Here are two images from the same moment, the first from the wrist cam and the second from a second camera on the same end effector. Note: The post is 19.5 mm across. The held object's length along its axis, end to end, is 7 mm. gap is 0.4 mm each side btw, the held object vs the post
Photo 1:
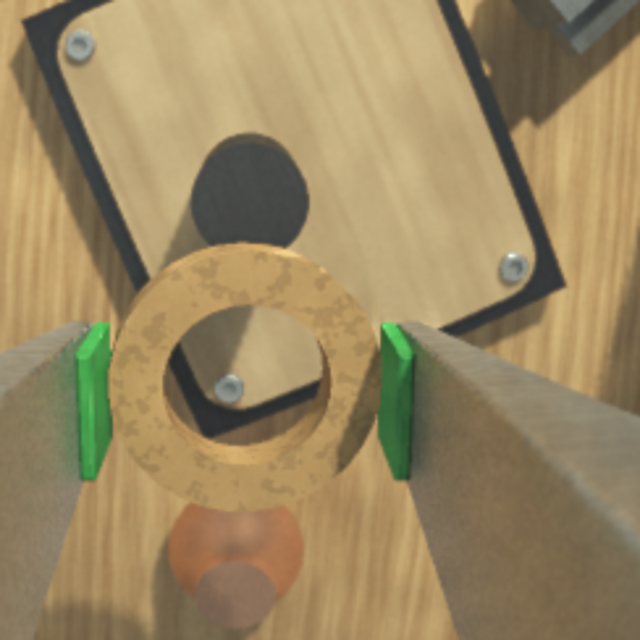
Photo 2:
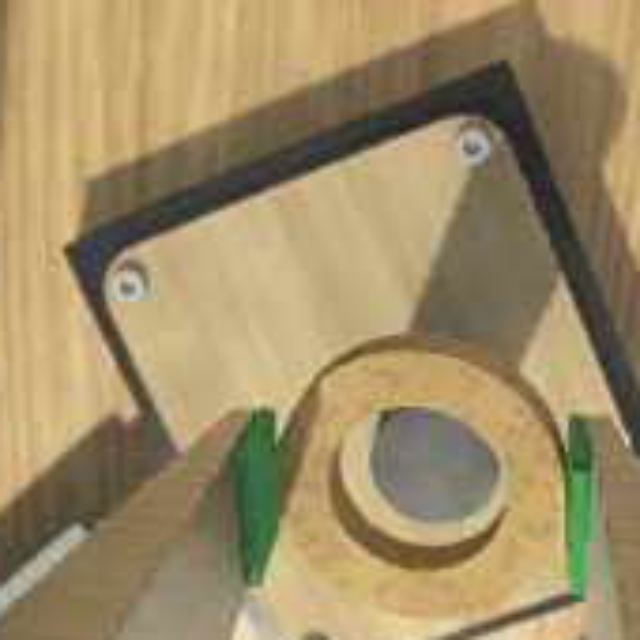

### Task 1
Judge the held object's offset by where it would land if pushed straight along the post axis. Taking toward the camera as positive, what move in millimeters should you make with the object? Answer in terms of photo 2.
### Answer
-16.6 mm
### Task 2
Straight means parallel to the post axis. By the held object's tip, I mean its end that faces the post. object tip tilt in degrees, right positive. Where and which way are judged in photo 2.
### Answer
5
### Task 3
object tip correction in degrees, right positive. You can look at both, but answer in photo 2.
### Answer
-5
